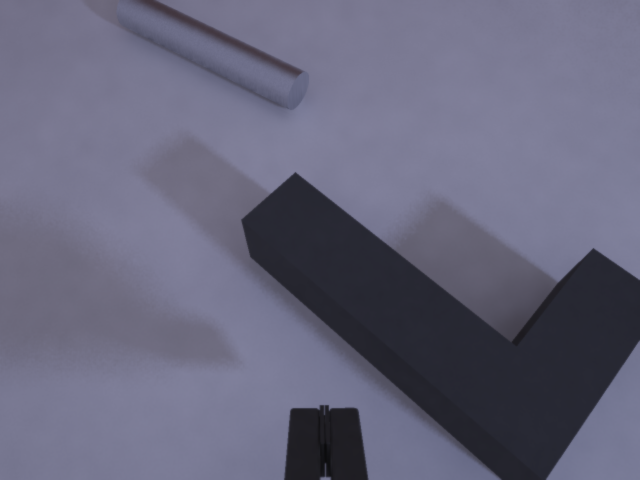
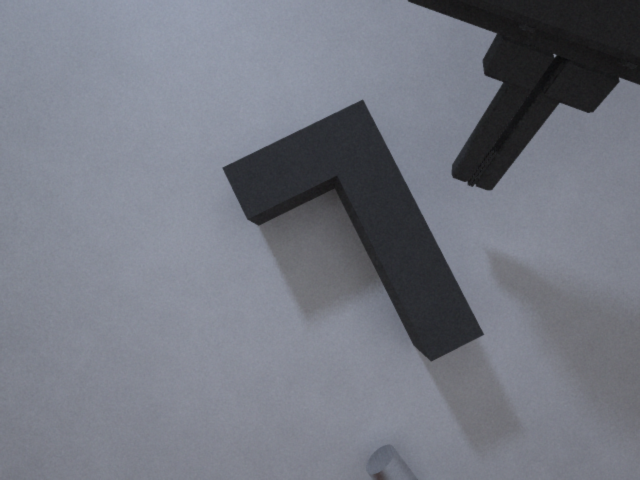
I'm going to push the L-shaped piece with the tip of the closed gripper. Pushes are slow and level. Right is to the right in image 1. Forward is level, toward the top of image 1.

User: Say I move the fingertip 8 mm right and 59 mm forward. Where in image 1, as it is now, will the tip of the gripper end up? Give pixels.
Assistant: (346, 244)

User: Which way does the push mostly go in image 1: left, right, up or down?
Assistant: up

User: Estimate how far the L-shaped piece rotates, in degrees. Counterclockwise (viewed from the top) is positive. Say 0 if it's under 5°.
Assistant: -22
